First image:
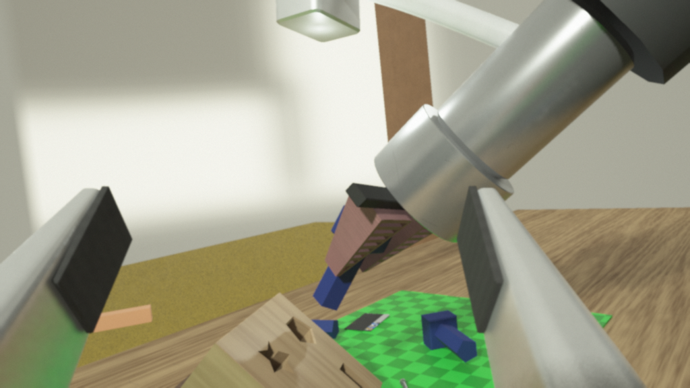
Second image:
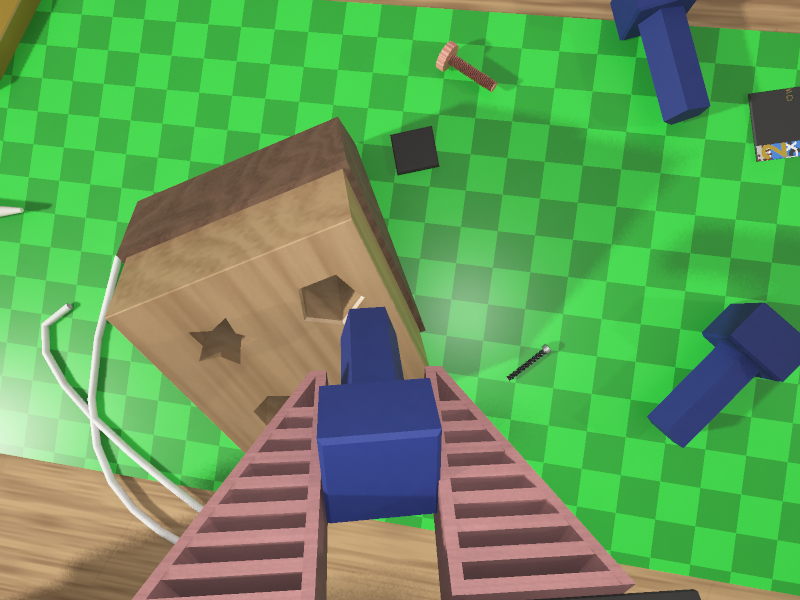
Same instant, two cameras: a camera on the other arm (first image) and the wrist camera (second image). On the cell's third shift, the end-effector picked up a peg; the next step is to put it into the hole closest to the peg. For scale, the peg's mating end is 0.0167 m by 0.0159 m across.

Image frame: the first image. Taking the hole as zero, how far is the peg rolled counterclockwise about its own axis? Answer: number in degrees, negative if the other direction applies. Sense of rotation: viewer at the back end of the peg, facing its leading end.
-20
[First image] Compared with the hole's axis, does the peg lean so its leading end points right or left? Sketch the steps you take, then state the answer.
Leading end at (325, 302)
10 mm back along its center line: (333, 287)
If it were straight, that would be at (336, 289)
The difference has a component of 3.3 px left
At about 1.72 px/mm, that's 3.3 / 1.72 = 1.9 mm
Its back end leans asin(1.9 / 10) = 11° that way, so its leading end points right
Answer: Right
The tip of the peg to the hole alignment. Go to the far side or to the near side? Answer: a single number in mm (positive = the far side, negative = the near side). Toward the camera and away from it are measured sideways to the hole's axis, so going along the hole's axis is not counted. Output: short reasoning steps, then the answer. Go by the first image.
The first image: leading end at (325, 302), hole at (301, 330)
The second image: leading end at (368, 328), hole at (329, 301)
Let g be the gap along the axis, d the offset away from the first image's camera, and s the offset to the right in the first image
s ≈ 0.4 mm
In the first image it looks 21.3 mm out along the axis: 0.89 g + 0.46 d = 21.3
In the second image it looks 10.4 mm across the axis (right is positive): 0.93 d + 0.36 s = 10.4
Solving: g = 18.2 mm, d = 11.0 mm
Answer: -11.0
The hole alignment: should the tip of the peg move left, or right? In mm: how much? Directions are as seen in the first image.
0.4 mm left
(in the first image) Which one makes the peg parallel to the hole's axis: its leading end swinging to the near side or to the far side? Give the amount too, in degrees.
0°
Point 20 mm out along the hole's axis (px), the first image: (322, 305)
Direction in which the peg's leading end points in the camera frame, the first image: [-0.45, 0.88, 0.18]
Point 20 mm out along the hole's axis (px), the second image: (334, 344)
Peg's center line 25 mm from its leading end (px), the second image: (372, 380)
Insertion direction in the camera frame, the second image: [-0.16, -0.64, 0.75]
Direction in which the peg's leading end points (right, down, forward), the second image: [-0.10, -0.50, 0.86]
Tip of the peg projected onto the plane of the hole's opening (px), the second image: (361, 290)
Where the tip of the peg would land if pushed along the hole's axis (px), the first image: (307, 324)
